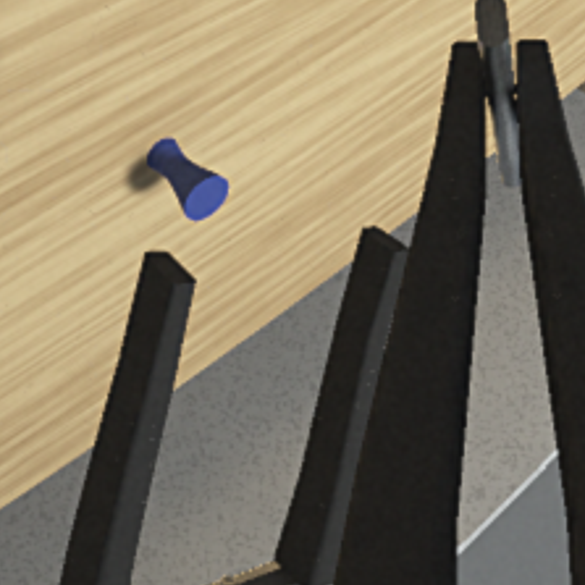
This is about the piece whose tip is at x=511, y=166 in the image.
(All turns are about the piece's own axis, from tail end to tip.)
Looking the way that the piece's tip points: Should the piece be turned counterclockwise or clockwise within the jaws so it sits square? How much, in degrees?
4° clockwise

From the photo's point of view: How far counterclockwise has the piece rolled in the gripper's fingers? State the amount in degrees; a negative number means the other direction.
4
